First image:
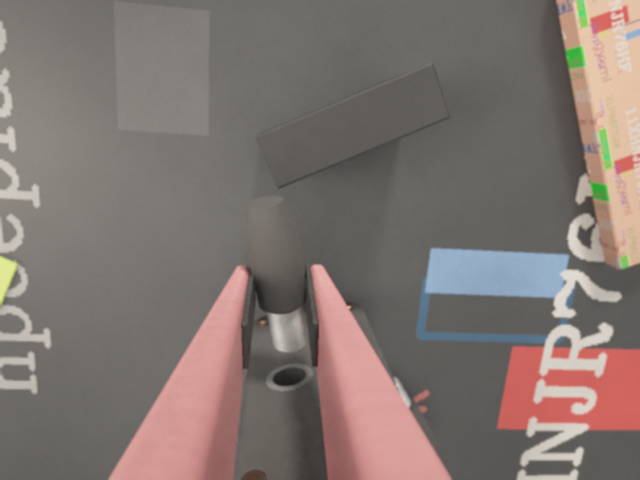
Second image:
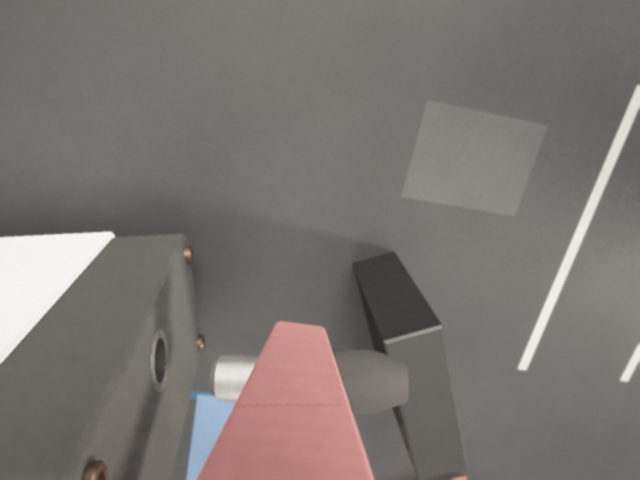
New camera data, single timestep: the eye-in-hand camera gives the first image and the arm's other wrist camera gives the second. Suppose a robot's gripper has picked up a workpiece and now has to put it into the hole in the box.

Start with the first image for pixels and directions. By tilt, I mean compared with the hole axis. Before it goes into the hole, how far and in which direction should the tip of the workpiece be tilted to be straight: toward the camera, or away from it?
8.5° toward the camera
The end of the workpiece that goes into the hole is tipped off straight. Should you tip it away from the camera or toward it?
toward
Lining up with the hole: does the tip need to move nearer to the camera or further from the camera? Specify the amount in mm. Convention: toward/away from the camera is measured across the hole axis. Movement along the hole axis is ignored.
4 mm further
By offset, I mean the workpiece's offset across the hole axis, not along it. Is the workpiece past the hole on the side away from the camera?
No
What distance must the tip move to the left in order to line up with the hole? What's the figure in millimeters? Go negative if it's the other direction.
+2
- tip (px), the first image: (291, 345)
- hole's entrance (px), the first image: (289, 376)
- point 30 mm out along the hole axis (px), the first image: (270, 276)
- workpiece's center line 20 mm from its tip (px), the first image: (279, 278)
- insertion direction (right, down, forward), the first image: [0.15, 0.95, 0.26]
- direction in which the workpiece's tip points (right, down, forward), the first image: [0.12, 0.91, 0.40]
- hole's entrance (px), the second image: (160, 360)
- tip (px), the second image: (214, 377)
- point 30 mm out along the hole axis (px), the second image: (298, 349)
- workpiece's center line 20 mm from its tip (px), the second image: (308, 379)
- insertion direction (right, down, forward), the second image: [-0.99, 0.05, -0.09]
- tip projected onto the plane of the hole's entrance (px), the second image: (157, 382)
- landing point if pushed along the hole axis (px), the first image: (298, 383)
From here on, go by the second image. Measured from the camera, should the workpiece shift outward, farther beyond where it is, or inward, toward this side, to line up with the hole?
Outward
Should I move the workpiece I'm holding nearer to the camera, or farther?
I should move it farther.
